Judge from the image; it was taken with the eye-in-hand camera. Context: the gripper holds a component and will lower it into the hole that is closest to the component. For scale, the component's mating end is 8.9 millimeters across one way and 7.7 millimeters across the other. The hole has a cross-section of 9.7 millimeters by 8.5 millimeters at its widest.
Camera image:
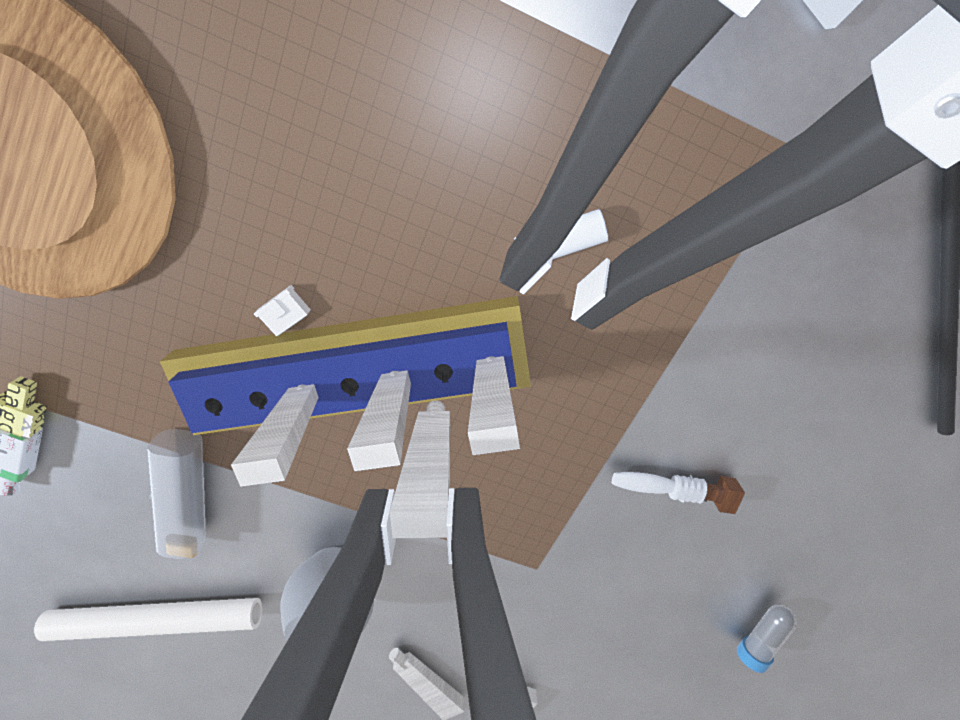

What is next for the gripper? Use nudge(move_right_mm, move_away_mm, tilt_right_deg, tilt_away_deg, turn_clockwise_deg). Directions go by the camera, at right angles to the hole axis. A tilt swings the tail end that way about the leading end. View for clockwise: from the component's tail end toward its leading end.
nudge(1.1, -1.2, 0, 0, -8)
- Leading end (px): (436, 408)
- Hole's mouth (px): (443, 372)
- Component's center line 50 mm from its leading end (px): (424, 487)
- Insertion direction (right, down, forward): [0.01, -0.44, 0.90]
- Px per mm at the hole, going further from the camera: 2.0
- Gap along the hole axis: 29.9 mm
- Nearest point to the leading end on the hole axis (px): (439, 406)
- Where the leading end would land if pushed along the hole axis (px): (440, 374)
